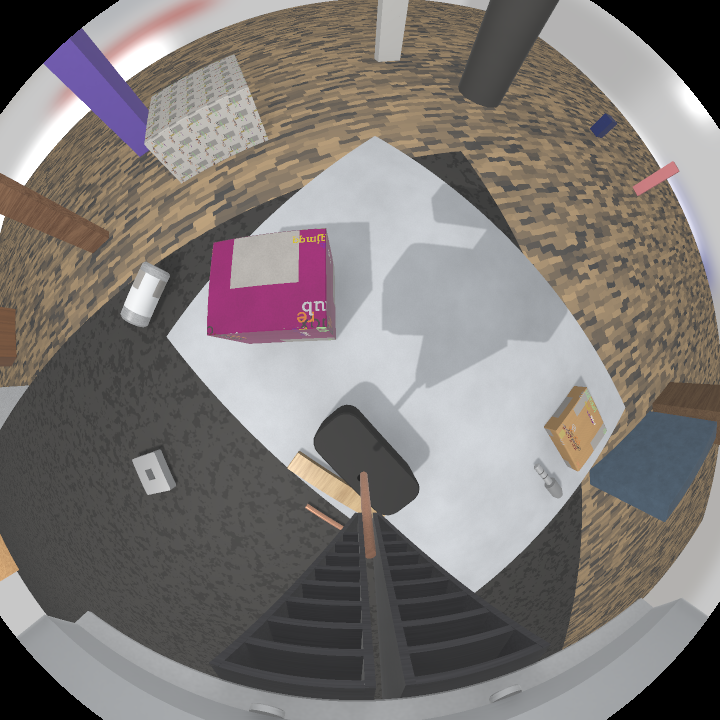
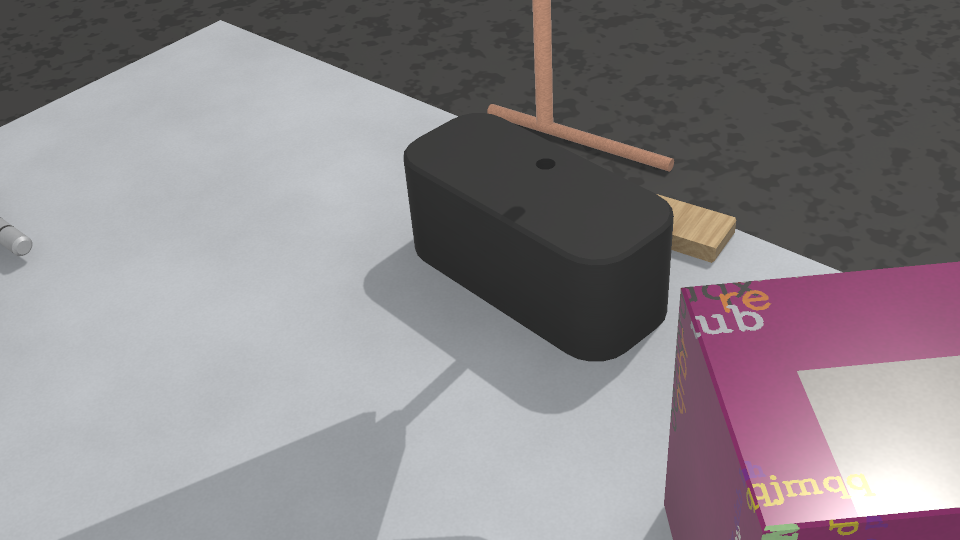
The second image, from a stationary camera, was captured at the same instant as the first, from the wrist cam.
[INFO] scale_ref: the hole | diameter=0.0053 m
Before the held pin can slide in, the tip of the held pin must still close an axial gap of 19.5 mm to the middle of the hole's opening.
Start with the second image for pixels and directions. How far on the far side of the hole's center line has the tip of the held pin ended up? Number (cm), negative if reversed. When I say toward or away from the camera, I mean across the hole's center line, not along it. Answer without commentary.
-1.04
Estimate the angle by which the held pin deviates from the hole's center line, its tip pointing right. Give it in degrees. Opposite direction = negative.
0
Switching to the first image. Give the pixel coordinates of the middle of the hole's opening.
(361,477)
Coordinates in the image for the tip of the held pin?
(363,475)
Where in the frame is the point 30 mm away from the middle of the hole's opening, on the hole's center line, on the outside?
(362,500)
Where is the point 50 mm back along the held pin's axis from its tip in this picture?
(367,524)
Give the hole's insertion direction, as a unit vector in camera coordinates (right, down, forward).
[0.00, 0.00, 1.00]
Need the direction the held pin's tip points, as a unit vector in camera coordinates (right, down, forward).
[0.00, 0.00, 1.00]
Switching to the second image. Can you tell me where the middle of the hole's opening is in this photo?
(545,163)
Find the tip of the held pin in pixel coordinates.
(544,121)
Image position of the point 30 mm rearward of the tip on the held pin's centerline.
(541,9)
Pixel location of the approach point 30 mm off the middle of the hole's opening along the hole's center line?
(542,63)
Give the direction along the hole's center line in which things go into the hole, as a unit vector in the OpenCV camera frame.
[0.06, 0.77, 0.64]
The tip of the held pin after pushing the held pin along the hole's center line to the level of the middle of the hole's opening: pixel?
(546,186)
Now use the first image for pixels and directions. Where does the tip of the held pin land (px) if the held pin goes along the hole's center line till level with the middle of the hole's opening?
(362,462)
